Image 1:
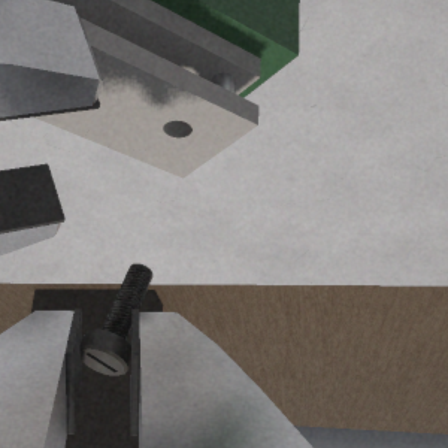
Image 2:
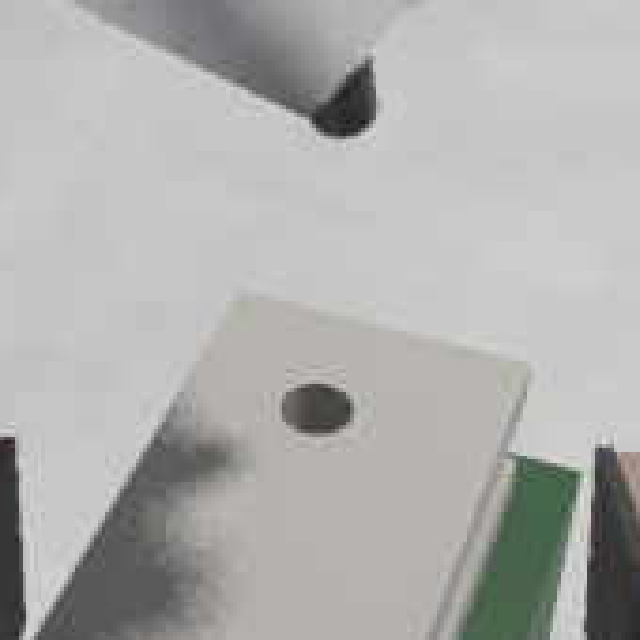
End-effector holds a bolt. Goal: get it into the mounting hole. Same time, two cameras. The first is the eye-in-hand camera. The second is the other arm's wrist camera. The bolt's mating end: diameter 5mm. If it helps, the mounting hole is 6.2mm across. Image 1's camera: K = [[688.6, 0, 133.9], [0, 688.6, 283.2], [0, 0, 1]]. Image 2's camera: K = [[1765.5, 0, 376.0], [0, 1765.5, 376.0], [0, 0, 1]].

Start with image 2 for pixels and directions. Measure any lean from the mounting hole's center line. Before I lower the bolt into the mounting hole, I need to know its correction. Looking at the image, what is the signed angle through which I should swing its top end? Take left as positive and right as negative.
-8°
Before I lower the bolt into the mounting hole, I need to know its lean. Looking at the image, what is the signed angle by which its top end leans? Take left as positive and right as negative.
8°
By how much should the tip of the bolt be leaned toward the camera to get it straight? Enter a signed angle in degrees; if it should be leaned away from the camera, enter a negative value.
17°
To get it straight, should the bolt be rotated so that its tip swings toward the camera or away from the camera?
Toward the camera
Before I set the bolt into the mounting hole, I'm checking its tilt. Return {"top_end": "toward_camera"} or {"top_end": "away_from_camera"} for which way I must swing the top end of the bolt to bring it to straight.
{"top_end": "away_from_camera"}
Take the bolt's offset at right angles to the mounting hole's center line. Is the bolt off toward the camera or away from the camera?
toward the camera
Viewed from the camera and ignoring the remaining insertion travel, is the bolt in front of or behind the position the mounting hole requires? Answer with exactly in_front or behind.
in_front
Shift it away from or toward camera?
Away
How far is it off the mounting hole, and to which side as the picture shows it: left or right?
1 mm to the right
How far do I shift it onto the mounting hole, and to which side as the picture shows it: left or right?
1 mm to the left
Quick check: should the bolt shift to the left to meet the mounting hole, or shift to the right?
It should shift to the left.
